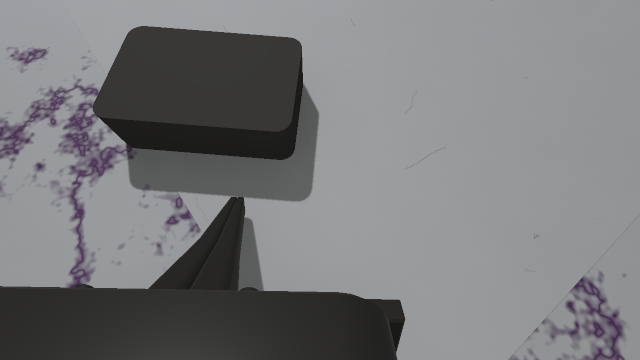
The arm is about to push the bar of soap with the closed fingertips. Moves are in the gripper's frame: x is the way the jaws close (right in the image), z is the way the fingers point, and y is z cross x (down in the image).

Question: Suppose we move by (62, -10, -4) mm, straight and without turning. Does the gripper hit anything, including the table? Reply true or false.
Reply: false

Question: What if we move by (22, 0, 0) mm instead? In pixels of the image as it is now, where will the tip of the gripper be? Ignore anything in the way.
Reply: (294, 204)

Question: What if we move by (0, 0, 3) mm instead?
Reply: (240, 198)

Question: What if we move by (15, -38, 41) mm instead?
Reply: (284, 84)

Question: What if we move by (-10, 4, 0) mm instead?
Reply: (214, 211)
